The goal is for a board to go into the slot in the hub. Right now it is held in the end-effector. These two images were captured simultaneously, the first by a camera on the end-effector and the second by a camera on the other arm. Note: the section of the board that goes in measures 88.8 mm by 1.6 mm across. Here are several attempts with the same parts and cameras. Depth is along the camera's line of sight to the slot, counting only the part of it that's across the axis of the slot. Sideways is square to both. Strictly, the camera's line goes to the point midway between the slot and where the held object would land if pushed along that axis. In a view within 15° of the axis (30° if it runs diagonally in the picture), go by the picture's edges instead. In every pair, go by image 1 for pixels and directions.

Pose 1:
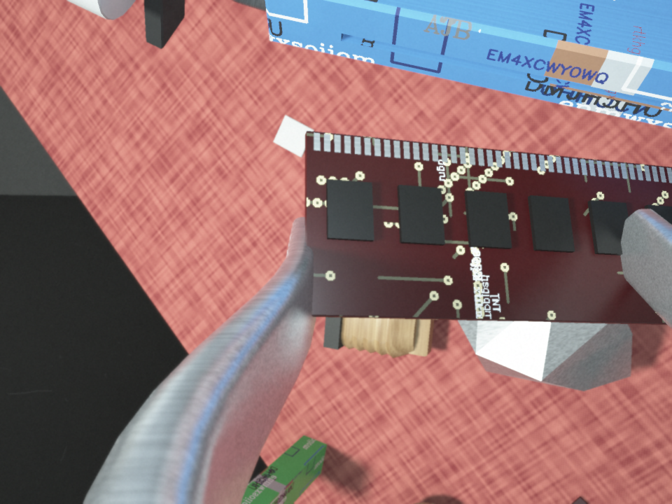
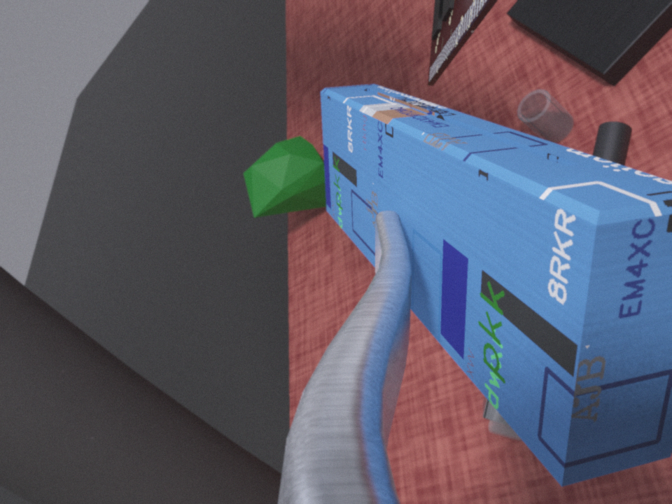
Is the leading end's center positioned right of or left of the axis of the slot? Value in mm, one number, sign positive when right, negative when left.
-3
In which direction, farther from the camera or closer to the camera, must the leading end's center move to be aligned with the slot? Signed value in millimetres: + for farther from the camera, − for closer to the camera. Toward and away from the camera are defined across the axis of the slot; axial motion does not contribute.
-6
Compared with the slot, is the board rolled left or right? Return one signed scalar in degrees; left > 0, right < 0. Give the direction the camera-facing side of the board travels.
-16
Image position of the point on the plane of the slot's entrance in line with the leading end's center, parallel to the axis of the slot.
(525, 98)
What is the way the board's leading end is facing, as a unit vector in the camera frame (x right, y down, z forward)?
[-0.02, -0.96, 0.28]

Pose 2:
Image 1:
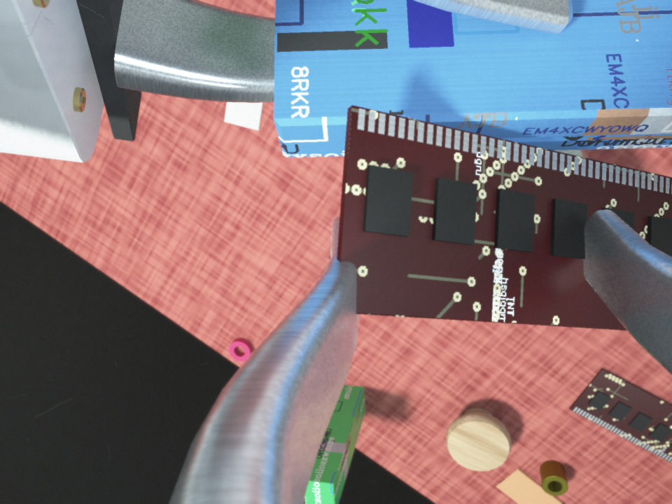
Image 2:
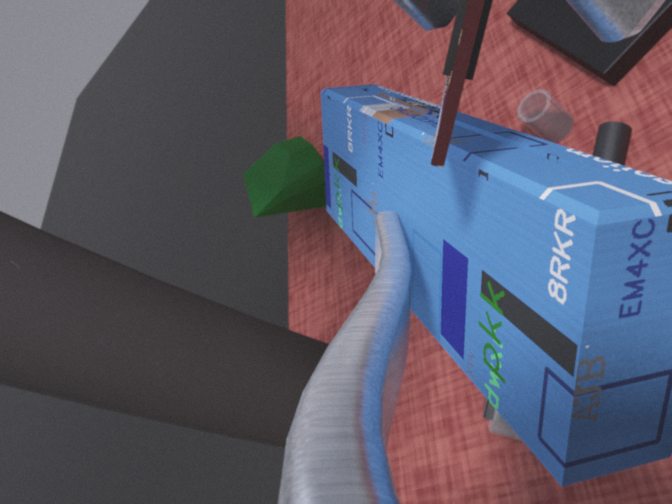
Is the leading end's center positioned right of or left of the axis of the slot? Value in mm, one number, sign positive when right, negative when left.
-7
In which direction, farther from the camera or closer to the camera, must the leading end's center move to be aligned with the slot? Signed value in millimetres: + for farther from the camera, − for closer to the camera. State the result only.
4
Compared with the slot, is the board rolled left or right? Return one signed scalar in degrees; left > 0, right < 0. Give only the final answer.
-27
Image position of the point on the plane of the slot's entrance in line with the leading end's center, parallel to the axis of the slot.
(544, 136)
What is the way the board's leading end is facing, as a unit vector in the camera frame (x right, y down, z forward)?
[0.07, -0.99, 0.09]

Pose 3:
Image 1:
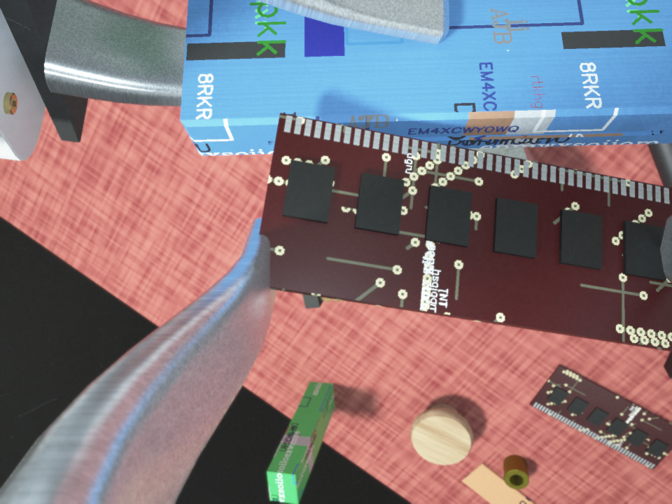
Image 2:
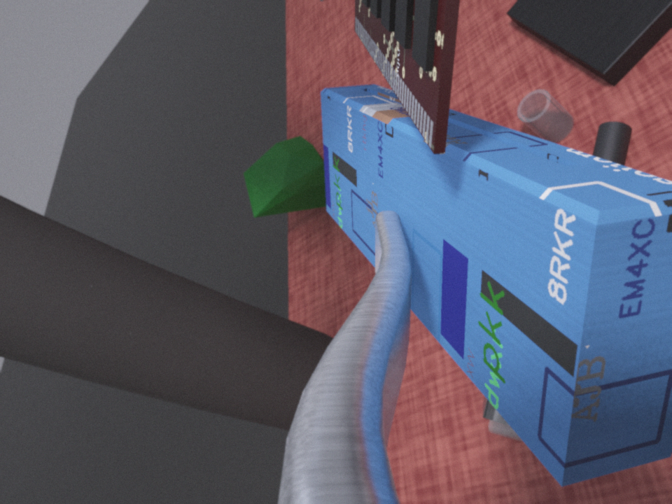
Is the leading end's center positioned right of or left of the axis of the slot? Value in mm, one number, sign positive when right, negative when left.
5
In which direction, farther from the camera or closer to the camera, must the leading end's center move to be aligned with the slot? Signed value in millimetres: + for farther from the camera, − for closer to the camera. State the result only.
8
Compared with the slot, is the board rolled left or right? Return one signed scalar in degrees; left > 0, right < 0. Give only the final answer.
-11
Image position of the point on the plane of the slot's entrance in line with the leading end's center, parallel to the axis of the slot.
(486, 118)
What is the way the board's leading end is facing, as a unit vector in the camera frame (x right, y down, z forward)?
[0.13, -0.95, 0.28]

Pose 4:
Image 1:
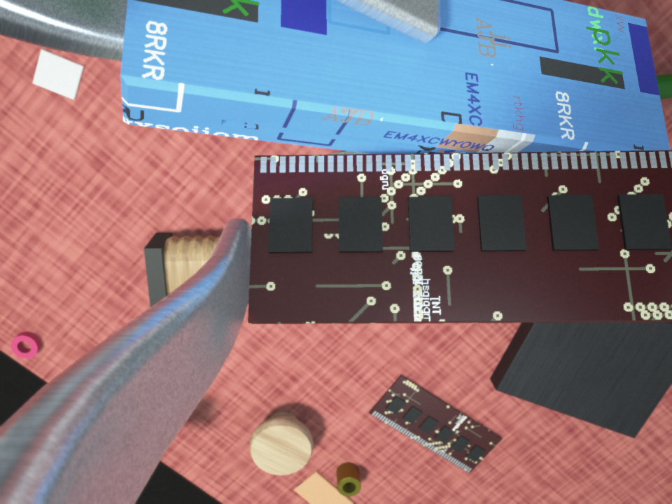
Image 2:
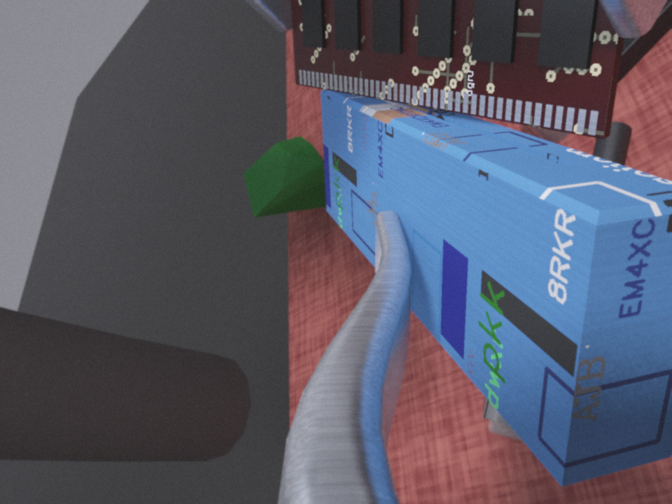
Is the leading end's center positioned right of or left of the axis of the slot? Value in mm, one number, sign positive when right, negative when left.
6
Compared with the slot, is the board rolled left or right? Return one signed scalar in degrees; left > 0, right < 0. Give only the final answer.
19
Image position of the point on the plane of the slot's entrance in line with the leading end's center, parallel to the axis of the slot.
(466, 147)
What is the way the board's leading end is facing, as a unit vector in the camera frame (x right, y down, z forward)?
[0.00, -0.96, 0.27]

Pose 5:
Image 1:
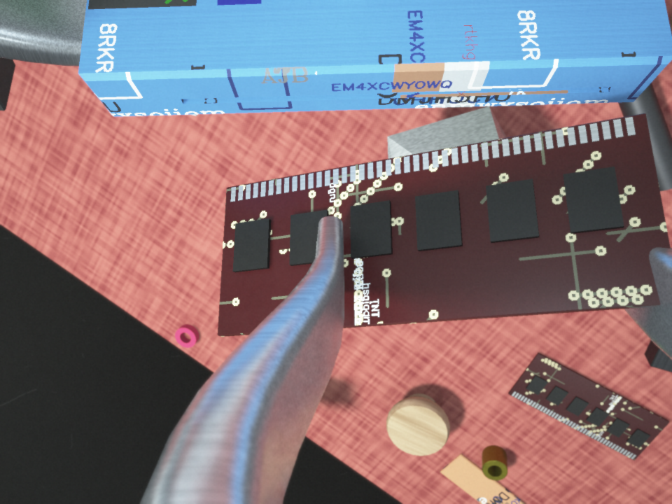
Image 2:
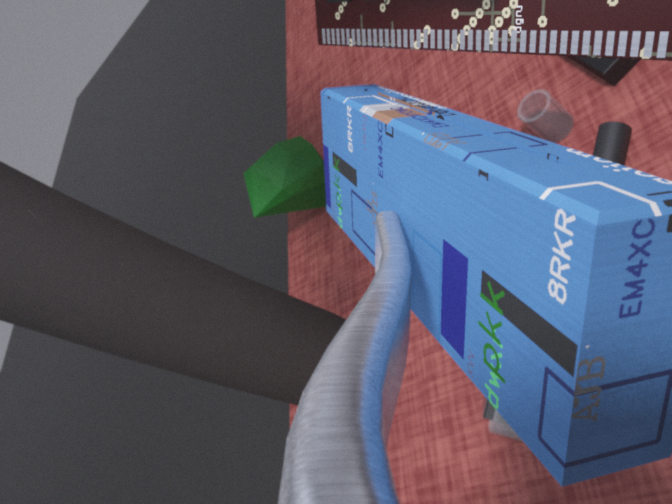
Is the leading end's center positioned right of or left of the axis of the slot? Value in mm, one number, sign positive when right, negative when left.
2
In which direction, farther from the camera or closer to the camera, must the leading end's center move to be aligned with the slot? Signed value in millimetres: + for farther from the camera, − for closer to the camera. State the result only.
-5
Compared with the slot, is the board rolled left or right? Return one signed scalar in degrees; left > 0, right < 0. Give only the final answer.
21
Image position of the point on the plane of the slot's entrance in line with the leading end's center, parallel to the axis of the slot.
(406, 105)
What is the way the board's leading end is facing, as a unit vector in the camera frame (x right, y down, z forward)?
[0.00, -0.95, 0.31]
